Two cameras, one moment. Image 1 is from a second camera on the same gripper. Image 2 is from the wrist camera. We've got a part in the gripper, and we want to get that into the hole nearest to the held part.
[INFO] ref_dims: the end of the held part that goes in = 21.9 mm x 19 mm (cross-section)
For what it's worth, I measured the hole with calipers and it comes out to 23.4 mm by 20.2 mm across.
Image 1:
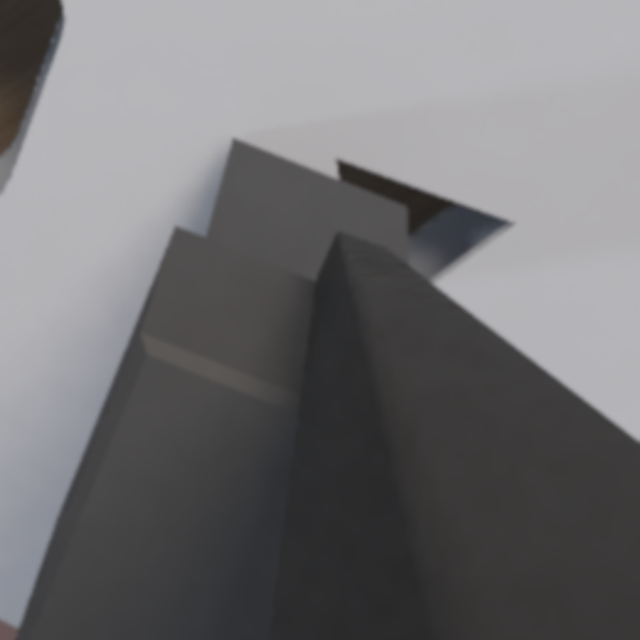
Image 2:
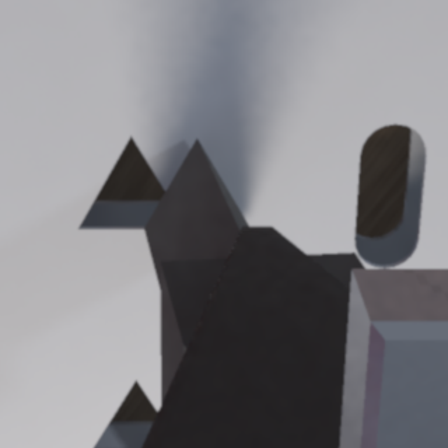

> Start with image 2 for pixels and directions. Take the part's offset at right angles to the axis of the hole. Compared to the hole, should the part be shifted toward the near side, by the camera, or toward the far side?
Toward the far side, 2 mm.
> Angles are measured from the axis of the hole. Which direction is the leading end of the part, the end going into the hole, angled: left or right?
left
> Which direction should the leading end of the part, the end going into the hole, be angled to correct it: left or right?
right
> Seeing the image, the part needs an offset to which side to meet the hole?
The left
